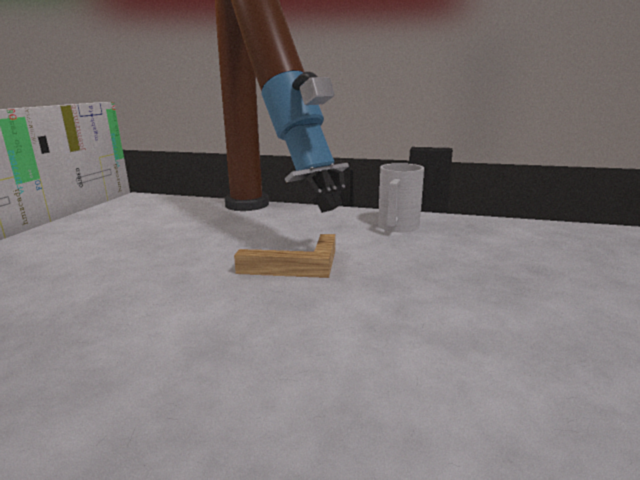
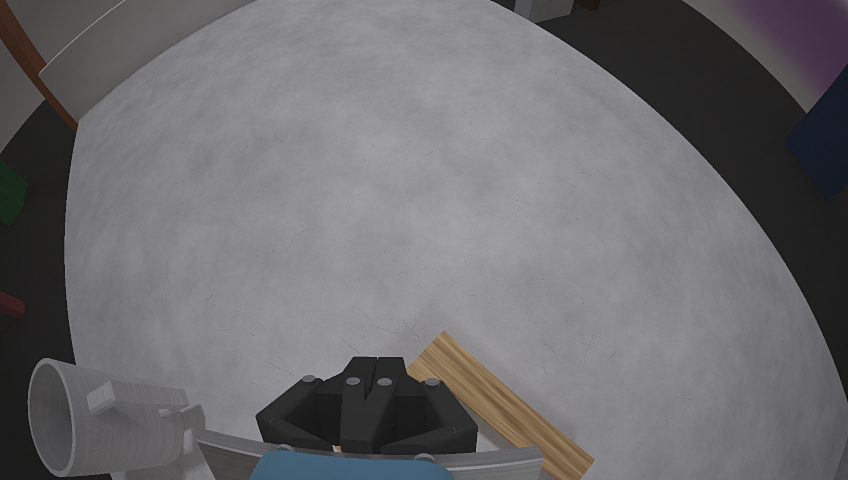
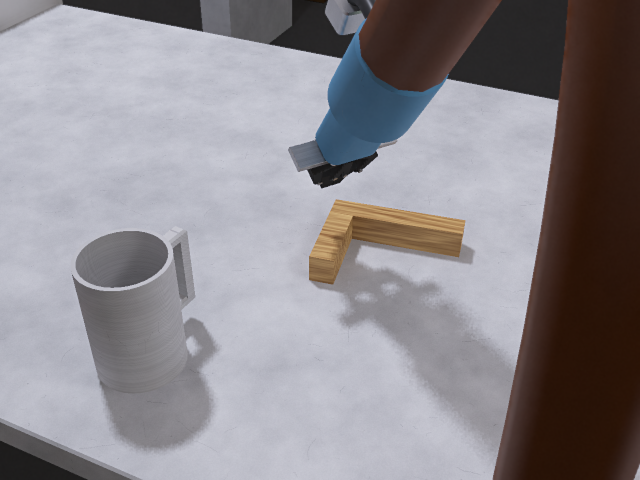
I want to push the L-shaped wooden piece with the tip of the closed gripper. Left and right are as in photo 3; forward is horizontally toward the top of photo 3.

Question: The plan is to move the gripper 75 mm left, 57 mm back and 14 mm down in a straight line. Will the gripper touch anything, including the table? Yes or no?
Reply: No
